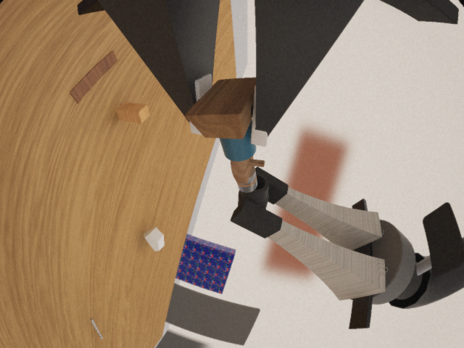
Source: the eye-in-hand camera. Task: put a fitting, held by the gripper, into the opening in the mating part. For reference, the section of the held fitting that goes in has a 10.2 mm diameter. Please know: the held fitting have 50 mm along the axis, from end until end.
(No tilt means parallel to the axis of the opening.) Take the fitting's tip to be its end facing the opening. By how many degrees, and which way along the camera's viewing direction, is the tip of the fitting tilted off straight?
5.4° away from the camera
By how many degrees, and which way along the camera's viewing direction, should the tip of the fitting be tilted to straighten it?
5.4° toward the camera
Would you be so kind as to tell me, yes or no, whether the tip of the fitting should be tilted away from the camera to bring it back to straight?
No
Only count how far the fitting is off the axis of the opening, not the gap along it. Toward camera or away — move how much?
3.9 mm away from the camera.
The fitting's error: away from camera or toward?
Toward the camera.
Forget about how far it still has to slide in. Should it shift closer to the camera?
No
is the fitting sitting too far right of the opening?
no
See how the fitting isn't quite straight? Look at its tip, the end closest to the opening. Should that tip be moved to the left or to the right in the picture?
Left
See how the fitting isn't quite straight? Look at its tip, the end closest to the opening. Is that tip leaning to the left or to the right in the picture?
Right
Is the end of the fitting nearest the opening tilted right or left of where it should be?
right
